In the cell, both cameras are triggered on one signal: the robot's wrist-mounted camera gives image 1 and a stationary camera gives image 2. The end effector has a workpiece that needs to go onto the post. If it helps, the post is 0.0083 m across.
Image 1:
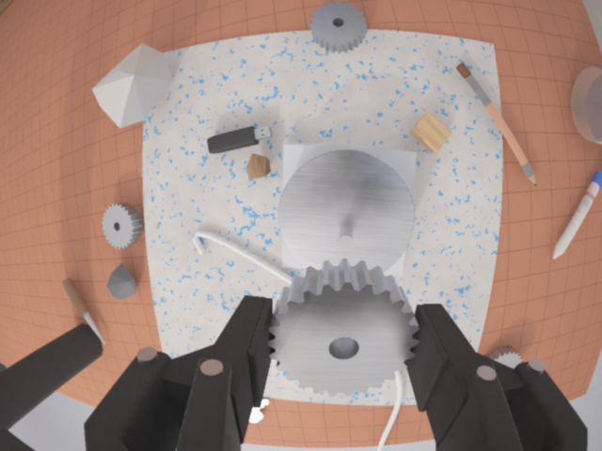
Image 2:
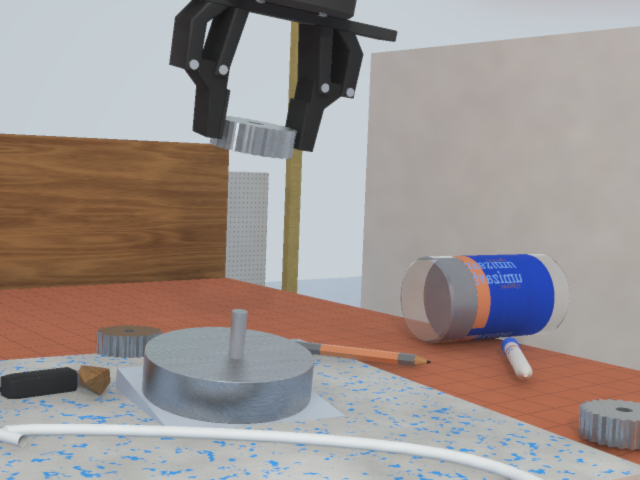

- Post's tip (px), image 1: x=345, y=242
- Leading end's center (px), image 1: x=341, y=319
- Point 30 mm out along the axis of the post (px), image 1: x=345, y=262
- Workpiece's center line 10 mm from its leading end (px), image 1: x=343, y=339
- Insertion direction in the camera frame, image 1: [0.15, -0.28, 0.95]
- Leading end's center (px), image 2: x=250, y=150
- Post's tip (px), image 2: x=239, y=311
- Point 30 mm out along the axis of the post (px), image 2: x=244, y=256
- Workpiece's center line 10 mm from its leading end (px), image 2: x=254, y=131
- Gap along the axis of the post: 85.7 mm
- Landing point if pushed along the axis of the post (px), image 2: x=237, y=309
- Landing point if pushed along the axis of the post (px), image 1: x=346, y=236

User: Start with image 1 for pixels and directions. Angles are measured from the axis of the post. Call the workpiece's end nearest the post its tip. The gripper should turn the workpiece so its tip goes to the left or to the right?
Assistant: So the tip goes to the right.

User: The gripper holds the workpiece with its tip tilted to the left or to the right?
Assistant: The tip is tilted to the left.

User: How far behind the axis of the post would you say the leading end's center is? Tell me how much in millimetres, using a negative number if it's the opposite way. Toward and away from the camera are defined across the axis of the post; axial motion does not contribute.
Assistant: -3.4

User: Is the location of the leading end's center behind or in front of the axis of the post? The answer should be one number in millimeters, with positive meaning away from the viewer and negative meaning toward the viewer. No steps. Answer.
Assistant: -3.4

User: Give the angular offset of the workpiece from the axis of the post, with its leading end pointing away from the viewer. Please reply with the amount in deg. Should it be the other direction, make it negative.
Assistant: -2

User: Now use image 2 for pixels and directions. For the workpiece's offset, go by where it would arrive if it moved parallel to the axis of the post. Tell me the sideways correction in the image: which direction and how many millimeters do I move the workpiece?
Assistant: Right, 1.4 mm

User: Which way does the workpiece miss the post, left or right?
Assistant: left
